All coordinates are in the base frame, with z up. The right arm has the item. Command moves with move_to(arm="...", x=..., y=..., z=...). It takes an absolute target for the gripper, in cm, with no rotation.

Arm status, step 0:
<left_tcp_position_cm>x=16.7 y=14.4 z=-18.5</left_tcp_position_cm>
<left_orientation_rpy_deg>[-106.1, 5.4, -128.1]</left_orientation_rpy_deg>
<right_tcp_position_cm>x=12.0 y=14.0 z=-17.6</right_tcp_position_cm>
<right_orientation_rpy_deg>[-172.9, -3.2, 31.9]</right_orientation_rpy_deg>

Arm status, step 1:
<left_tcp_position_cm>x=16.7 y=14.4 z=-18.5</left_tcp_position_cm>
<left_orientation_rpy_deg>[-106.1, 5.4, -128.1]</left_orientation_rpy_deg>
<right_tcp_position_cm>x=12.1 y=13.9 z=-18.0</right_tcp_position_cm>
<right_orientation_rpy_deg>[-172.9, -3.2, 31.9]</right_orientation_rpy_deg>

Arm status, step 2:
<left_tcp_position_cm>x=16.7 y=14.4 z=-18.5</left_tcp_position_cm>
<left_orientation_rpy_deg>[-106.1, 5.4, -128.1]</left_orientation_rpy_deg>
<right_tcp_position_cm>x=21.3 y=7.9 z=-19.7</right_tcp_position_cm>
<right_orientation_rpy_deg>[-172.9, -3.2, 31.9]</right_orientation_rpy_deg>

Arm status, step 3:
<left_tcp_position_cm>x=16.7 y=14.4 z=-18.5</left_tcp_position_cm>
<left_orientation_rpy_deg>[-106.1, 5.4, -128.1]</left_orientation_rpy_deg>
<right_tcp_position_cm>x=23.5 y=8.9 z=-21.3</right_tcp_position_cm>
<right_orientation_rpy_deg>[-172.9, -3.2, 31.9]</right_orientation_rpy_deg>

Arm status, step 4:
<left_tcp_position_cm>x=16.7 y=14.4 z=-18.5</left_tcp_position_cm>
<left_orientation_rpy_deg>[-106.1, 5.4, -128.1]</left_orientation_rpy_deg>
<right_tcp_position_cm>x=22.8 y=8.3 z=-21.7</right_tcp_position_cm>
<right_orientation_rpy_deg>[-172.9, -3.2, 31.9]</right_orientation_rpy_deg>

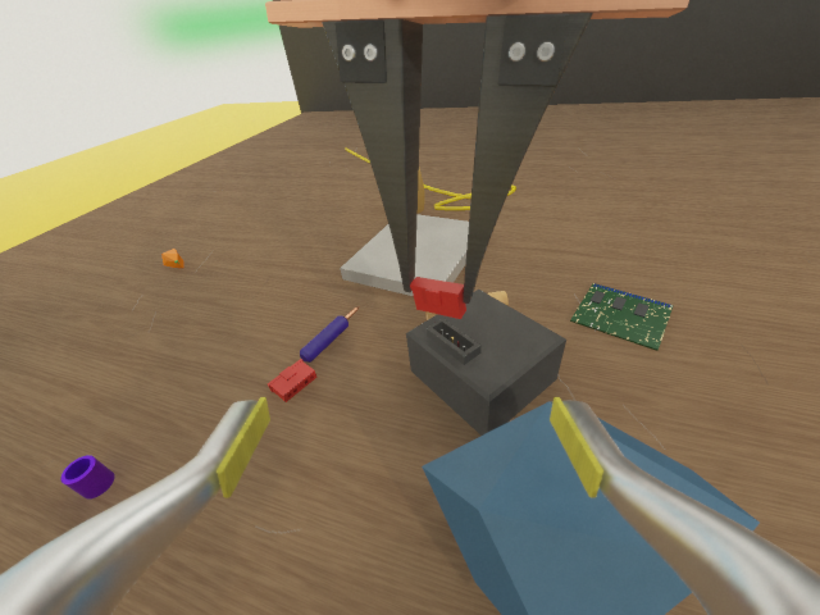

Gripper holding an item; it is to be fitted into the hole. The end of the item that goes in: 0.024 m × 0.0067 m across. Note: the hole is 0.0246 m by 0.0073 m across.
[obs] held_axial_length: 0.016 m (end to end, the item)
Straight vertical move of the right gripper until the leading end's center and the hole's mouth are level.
move_to(arm="right", x=22.8, y=8.3, z=-23.7)
